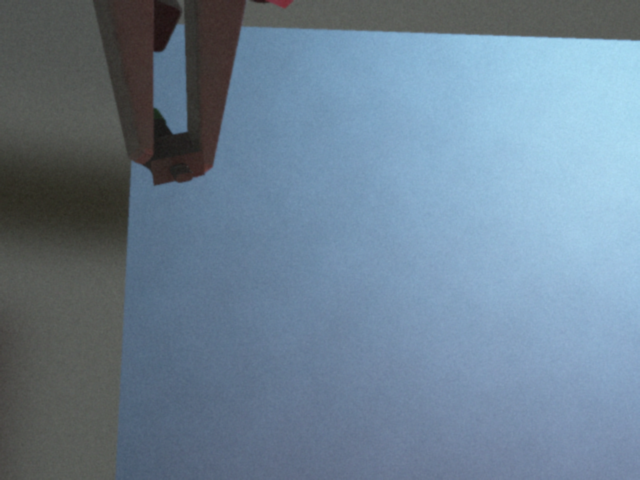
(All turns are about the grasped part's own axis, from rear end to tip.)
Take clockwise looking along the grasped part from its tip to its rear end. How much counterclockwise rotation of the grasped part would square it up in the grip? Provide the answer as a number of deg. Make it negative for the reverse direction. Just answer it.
-28

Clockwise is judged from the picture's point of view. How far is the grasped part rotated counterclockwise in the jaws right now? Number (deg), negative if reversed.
28

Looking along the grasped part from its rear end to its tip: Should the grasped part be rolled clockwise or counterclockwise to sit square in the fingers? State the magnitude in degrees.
Counterclockwise, 28°

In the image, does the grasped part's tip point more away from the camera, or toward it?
Toward
